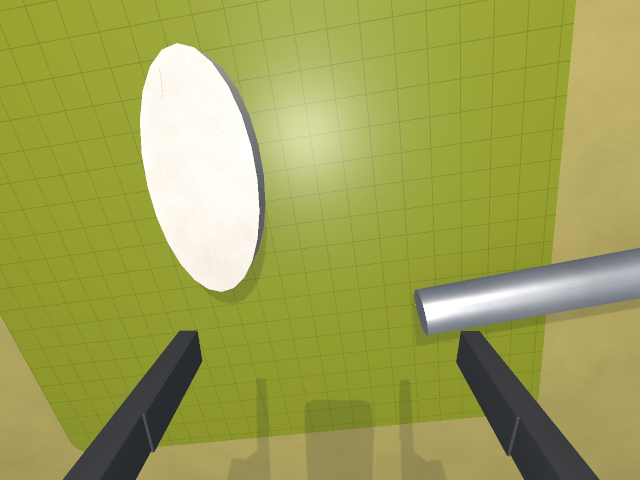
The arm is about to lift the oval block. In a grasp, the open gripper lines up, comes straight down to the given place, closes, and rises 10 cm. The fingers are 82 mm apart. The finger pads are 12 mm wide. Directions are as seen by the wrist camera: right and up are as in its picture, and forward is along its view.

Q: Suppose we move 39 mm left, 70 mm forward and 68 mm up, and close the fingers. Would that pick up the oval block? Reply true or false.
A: false

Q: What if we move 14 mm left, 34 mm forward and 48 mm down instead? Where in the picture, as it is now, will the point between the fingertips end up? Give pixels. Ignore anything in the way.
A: (292, 434)
